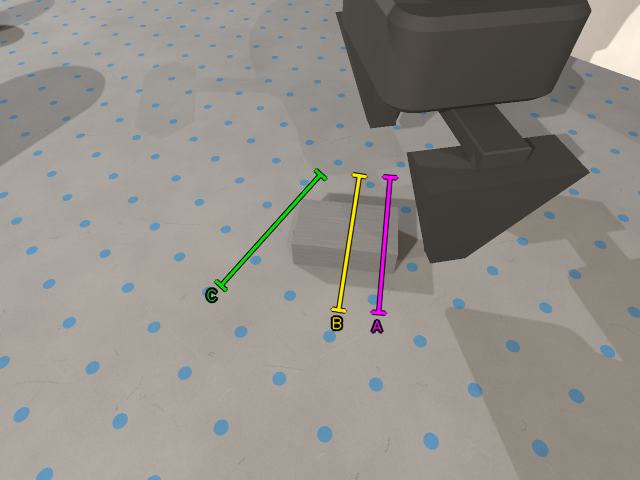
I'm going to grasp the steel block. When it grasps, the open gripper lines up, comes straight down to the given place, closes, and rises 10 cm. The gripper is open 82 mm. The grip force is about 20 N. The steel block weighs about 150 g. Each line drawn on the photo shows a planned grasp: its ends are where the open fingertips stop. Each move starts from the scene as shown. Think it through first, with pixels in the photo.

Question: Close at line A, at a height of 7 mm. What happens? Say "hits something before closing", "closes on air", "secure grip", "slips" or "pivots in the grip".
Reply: Open fingertips: [378, 312] and [390, 177]
Way in: clear.
The fingers overlap it by 7 mm from their tips.
Width at the pads: 28 mm
Once gripped, the pads press on it head-on.
Weight: about 150 g
Center of mass: [346, 235], 19 mm horizontally from the middle of where it's gripped
The pads can hold that.
Answer: secure grip

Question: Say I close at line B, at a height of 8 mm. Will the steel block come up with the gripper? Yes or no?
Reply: Open fingertips: [338, 310] and [359, 175]
Way in: clear.
The fingers overlap it by 7 mm from their tips.
Width at the pads: 27 mm
Once gripped, the pads press on it head-on.
Weight: about 150 g
Center of mass: [346, 235], 2 mm horizontally from the middle of where it's gripped
The pads can hold that.
Answer: Yes
